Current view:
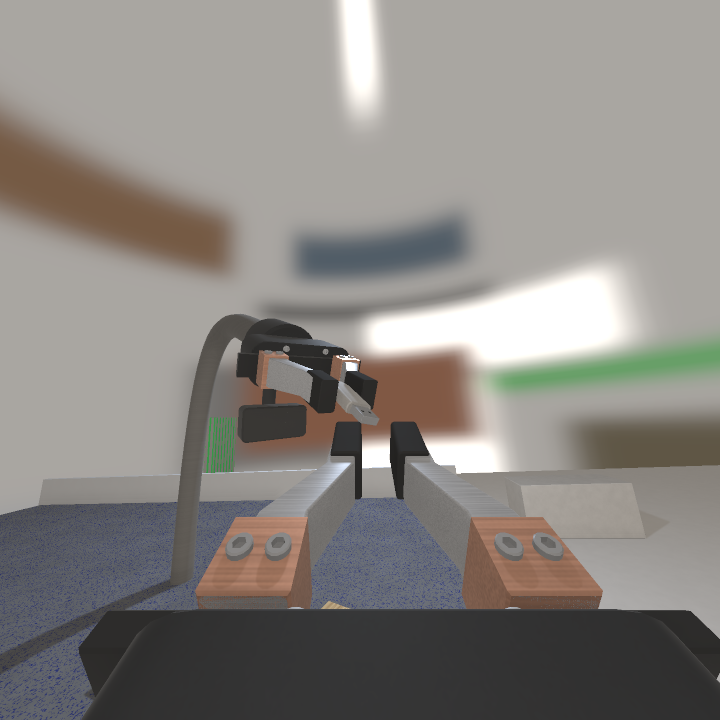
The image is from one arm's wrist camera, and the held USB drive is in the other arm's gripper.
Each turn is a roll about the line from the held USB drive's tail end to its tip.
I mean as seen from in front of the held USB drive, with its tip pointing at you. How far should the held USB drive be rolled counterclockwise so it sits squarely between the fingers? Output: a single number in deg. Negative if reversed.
14
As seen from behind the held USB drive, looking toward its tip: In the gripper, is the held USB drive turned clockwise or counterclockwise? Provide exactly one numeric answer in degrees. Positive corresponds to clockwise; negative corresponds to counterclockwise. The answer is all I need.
-14
